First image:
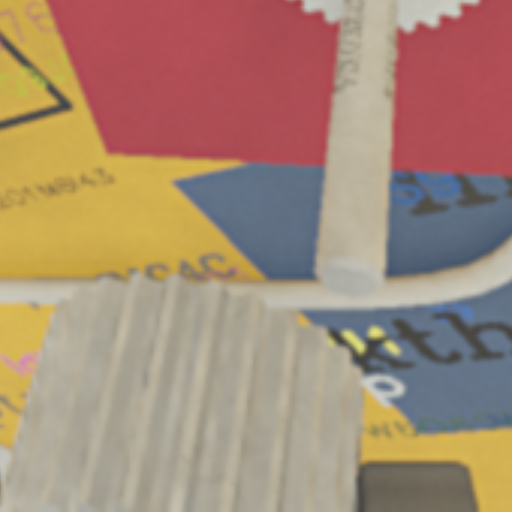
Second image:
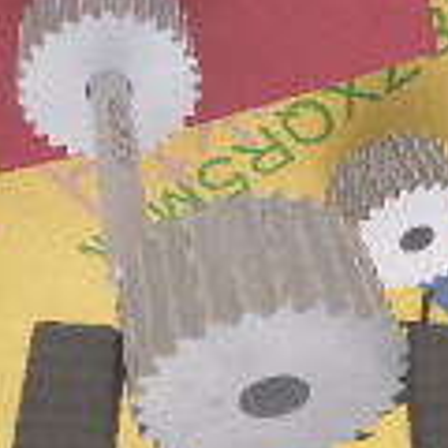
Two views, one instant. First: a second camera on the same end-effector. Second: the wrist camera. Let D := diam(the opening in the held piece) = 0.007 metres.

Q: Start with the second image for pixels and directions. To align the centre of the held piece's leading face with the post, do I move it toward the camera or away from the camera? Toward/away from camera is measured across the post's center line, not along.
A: Away
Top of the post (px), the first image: [348, 283]
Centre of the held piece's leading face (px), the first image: [203, 361]
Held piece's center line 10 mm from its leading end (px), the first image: [180, 490]
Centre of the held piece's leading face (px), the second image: [242, 282]
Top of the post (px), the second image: [133, 280]
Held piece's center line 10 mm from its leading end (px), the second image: [261, 350]
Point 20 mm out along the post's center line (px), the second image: [153, 416]
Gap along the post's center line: 6.8 mm
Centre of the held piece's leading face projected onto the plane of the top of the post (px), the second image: [231, 241]
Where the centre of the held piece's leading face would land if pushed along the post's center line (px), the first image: [216, 285]
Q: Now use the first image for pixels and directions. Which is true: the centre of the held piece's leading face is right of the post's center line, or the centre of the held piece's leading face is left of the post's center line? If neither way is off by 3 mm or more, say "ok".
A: Left
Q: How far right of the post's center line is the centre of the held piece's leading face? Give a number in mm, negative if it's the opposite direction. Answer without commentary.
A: -11.4
